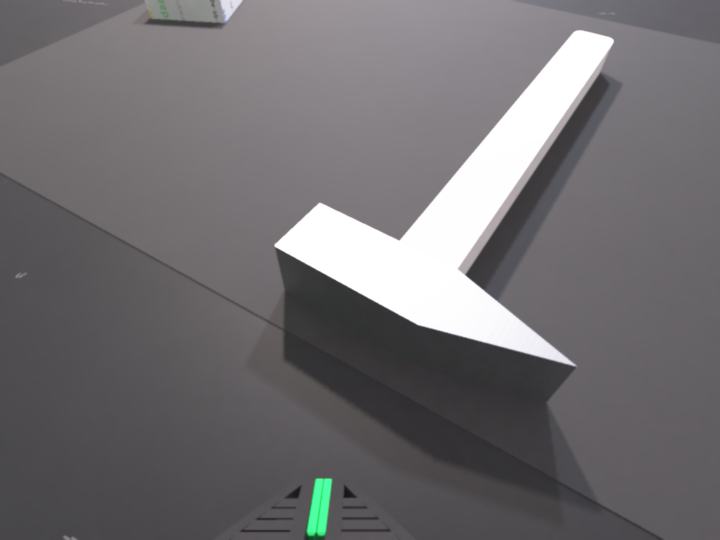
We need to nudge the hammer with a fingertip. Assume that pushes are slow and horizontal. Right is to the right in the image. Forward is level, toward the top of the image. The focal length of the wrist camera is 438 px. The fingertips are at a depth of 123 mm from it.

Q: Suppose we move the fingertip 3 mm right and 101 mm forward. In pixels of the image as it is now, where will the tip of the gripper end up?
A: (344, 226)

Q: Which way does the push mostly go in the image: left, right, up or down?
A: up

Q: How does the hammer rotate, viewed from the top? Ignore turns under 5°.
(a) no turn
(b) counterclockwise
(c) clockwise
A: c
